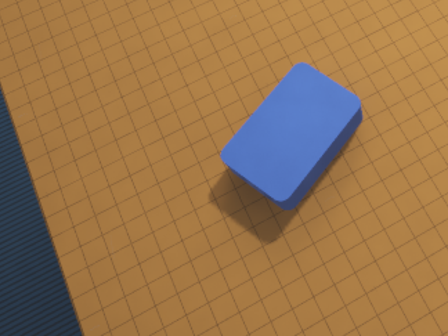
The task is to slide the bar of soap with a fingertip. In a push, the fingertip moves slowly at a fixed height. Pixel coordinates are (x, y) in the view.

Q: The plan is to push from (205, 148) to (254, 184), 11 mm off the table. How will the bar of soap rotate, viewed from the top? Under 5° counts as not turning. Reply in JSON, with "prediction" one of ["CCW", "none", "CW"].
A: {"prediction": "CCW"}
